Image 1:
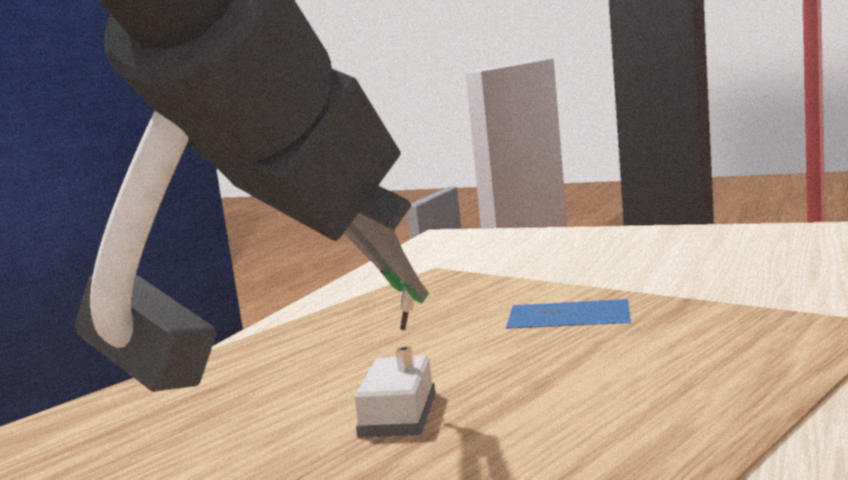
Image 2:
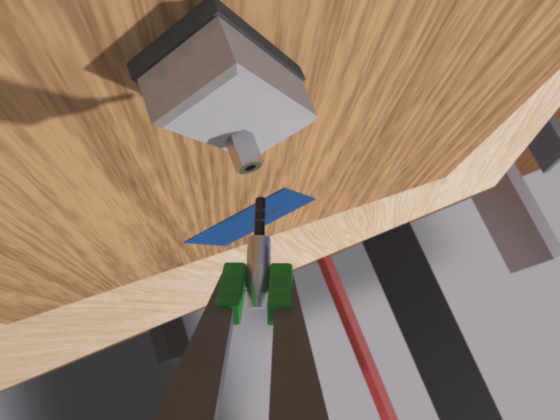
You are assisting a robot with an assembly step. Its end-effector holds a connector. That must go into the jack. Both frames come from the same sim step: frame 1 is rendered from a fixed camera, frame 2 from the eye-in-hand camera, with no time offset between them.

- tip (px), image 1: x=402, y=329
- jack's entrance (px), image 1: x=403, y=348
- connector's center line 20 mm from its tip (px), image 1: x=408, y=298
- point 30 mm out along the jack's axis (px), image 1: x=397, y=296
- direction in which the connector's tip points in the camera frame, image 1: [-0.16, 0.88, 0.45]
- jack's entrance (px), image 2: x=250, y=167
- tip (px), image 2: x=260, y=197
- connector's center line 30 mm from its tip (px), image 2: x=257, y=287
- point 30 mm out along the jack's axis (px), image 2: x=281, y=249
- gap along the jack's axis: 11.1 mm
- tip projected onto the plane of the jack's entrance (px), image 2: x=249, y=169
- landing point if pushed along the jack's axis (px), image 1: x=405, y=348
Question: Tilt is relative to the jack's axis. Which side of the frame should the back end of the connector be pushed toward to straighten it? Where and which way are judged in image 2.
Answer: Right
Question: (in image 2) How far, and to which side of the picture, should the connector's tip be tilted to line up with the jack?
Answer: 21° to the left
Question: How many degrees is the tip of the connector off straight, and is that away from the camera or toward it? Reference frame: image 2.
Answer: 4°, away from the camera
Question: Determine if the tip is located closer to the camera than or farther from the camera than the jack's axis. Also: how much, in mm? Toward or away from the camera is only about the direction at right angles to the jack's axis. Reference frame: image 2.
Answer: farther, 0.7 mm
